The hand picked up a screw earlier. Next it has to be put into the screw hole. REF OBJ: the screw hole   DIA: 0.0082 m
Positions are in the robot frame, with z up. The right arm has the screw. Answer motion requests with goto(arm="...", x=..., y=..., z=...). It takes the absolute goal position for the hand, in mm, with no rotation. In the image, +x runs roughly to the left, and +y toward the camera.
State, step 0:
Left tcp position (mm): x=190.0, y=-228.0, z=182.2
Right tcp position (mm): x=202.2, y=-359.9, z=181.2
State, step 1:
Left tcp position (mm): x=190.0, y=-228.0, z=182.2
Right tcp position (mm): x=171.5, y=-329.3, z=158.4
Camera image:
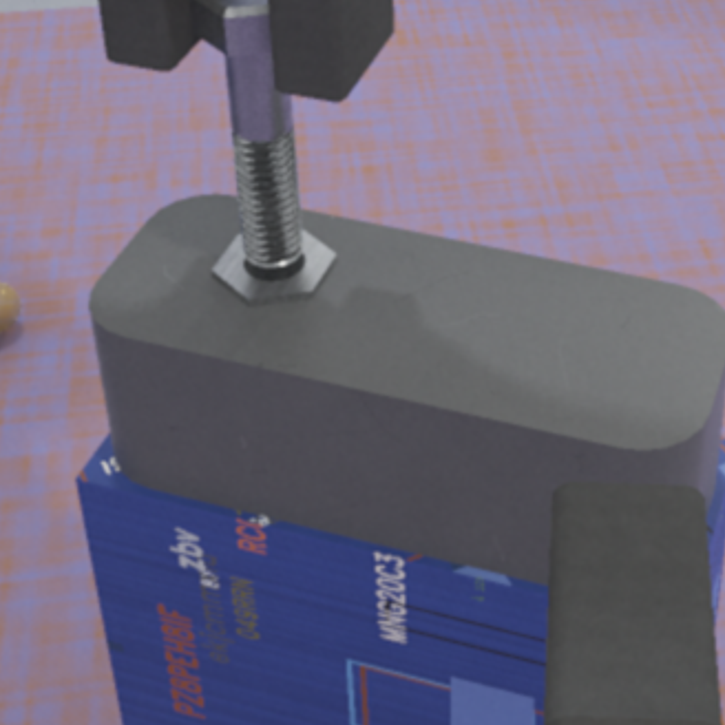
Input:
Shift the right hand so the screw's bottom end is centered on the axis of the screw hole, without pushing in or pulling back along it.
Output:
goto(arm="right", x=171.5, y=-329.3, z=158.4)
